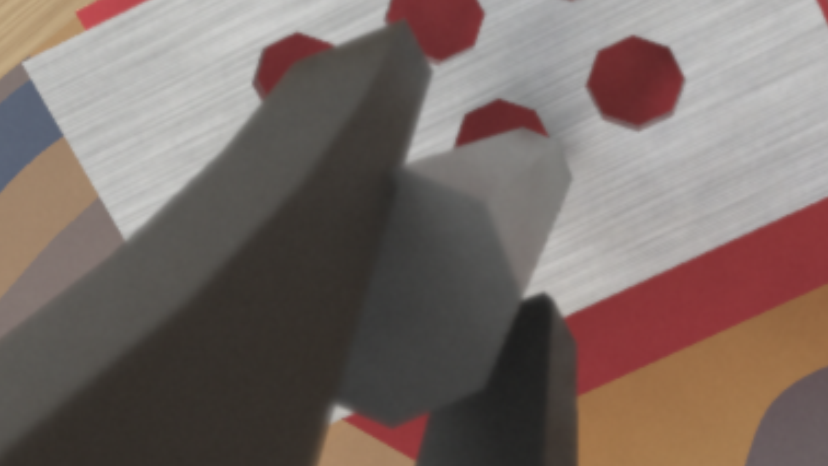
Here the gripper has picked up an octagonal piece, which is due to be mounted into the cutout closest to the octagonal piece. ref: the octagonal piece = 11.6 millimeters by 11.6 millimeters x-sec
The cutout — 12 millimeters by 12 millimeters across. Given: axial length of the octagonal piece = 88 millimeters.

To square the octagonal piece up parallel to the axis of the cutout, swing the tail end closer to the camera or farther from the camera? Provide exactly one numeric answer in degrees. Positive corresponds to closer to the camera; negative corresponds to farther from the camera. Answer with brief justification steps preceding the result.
Tip at (522, 178)
50 mm back along its center line: (478, 219)
If it were straight, that would be at (467, 421)
The difference has a component of 181.3 px closer to the camera
At about 11.36 px/mm, that's 181.3 / 11.36 = 16.0 mm
Its tail end leans asin(16.0 / 50) = 19° that way, so its tip points farther from the camera
Answer: -19

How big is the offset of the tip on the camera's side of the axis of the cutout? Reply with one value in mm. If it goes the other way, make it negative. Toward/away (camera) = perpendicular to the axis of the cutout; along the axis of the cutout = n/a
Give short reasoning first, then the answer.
Tip at (522, 178), cutout at (502, 146)
Gap along the axis ≈ 5.3 mm
Pushed straight in, it lands at (526, 162)
Its miss has a component of 9.9 px farther from the camera
Scale that way ≈ 7.37 px/mm
Offset = 9.9 / 7.37 = 1.3 mm
Answer: -1.3

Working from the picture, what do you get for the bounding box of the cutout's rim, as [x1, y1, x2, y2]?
[454, 99, 550, 192]

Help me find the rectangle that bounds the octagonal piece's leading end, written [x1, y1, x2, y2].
[474, 129, 570, 228]

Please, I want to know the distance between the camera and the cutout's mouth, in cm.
15.3 cm

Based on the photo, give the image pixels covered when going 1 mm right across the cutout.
7.7
